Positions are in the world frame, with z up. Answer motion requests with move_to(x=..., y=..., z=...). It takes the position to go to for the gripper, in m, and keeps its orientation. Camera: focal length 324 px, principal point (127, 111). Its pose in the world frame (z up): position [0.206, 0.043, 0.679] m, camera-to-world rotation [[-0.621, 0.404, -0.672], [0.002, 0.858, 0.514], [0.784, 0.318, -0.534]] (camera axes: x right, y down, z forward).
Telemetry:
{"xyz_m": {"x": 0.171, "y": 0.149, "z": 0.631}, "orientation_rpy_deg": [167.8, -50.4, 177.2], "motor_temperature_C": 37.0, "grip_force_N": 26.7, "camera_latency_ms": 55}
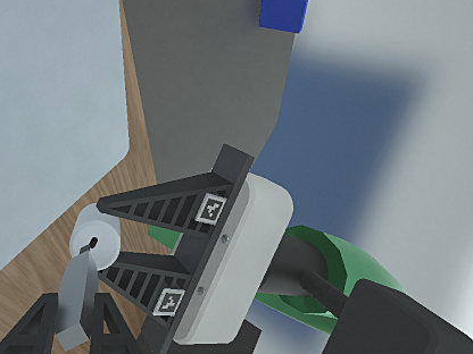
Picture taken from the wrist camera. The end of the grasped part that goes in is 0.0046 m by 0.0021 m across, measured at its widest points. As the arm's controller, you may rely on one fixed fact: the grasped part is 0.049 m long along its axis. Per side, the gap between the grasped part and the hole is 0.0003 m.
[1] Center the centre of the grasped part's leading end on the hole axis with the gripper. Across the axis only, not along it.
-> move_to(x=0.170, y=0.150, z=0.634)
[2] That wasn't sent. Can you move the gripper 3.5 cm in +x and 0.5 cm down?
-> move_to(x=0.206, y=0.149, z=0.626)
